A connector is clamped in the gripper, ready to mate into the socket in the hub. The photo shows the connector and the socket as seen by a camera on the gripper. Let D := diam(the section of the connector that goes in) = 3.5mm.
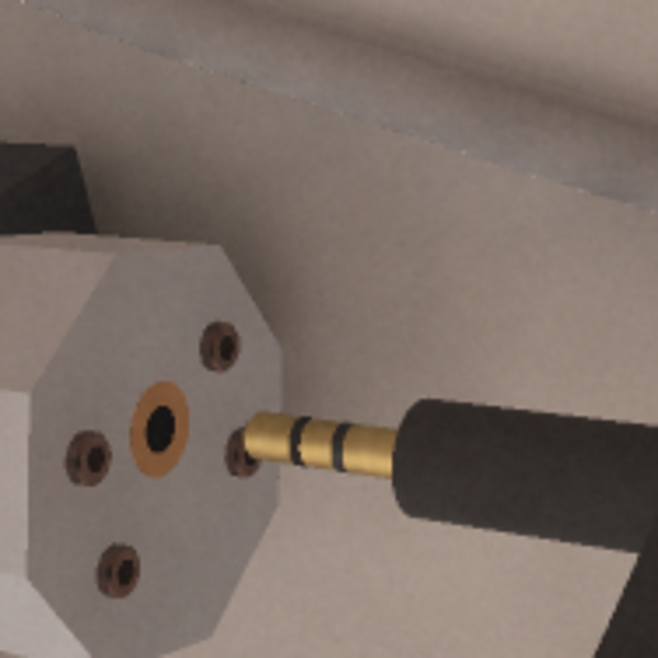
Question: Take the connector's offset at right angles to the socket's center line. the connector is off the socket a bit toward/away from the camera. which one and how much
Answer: toward, 4.2 mm
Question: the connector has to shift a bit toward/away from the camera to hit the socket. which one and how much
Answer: away, 4.2 mm
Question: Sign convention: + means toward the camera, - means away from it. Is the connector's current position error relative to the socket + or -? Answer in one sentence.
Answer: The error is +.
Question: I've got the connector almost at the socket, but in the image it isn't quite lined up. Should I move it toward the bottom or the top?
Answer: bottom
